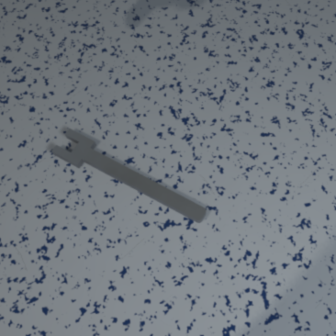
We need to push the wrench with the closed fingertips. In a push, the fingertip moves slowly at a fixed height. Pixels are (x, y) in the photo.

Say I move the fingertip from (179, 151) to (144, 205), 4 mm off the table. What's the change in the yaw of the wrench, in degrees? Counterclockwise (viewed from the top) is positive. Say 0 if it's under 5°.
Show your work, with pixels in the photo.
In the photo, it goes mostly down.
The center of mass is at (123, 174).
The push's line passes right of the center of mass.
Pushing down, right of the center of mass, turns it clockwise.
Answer: -23
